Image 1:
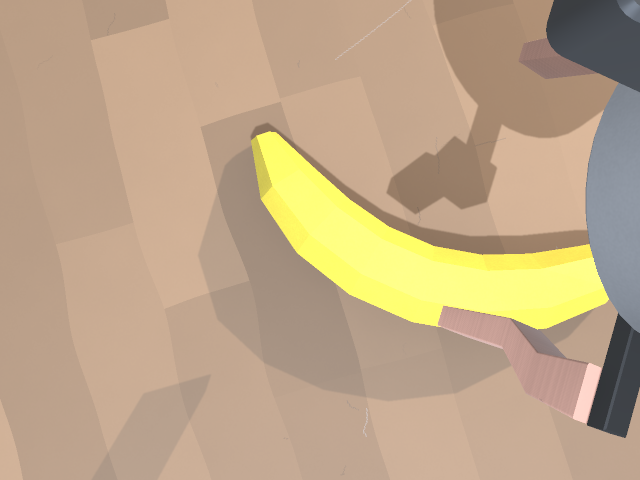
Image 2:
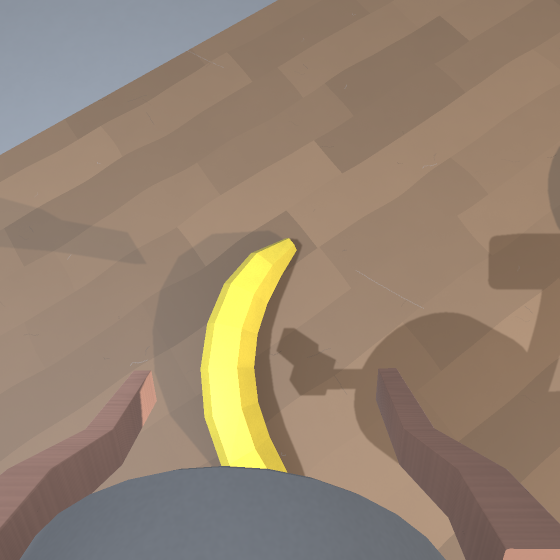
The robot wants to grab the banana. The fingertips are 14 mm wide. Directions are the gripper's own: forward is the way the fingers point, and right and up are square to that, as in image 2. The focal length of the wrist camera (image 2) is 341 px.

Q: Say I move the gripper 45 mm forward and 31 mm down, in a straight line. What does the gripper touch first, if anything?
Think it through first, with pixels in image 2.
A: Path of the gripper's tip: (264, 385) to (272, 381)
Height above the table: 86 mm to 32 mm
Nothing is in the way.
Answer: Nothing

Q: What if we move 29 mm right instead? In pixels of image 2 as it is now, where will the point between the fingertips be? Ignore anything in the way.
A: (344, 384)

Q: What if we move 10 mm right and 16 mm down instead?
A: (292, 419)

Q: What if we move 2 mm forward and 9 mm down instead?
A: (265, 401)

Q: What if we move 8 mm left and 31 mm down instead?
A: (247, 449)

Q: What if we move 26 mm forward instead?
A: (268, 347)

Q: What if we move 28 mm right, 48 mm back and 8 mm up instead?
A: (371, 489)

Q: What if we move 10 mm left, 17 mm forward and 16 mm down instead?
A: (246, 390)
